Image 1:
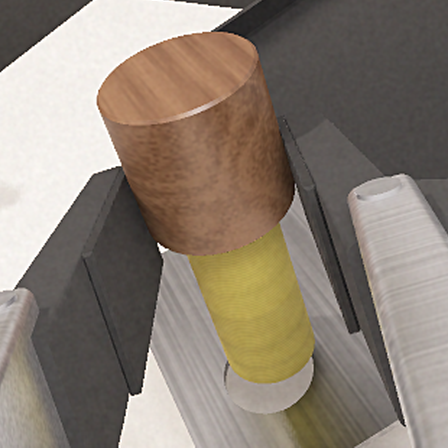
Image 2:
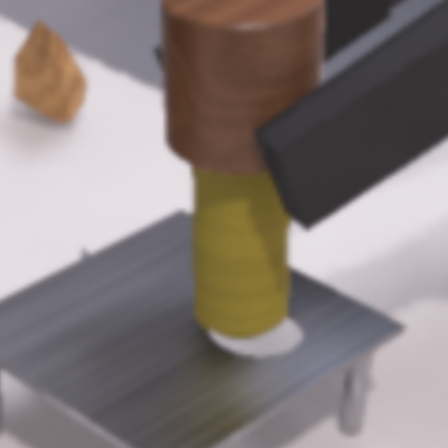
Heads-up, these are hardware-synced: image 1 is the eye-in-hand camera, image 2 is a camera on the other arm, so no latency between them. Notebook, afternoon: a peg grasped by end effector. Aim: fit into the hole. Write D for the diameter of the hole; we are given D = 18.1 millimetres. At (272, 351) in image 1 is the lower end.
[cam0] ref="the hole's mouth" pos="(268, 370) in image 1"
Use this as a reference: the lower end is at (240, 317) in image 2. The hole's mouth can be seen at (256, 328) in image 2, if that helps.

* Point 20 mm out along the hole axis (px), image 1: (241, 304)
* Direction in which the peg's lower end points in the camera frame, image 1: [0.29, 0.85, 0.43]
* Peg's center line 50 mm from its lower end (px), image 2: (241, 78)
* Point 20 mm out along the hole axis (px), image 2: (264, 238)
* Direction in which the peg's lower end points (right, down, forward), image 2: [0.06, 0.76, 0.64]
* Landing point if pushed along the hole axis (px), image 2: (240, 326)
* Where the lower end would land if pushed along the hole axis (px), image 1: (274, 357)
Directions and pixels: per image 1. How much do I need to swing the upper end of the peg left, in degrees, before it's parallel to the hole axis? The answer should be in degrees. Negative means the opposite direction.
1
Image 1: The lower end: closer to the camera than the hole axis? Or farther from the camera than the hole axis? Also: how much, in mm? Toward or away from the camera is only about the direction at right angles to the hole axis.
Farther, 2 mm
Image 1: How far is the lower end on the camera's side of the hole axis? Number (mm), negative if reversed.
-2
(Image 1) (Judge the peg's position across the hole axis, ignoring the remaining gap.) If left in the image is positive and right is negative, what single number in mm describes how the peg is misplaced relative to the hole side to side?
-2 mm
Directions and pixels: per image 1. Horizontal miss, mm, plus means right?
2 mm
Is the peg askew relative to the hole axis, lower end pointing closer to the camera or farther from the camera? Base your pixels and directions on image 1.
Closer
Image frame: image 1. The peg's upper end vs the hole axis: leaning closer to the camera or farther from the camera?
Farther
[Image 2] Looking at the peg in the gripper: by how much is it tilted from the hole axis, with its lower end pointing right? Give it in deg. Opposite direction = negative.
4
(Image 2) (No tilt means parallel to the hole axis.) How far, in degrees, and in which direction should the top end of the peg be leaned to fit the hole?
4° to the right
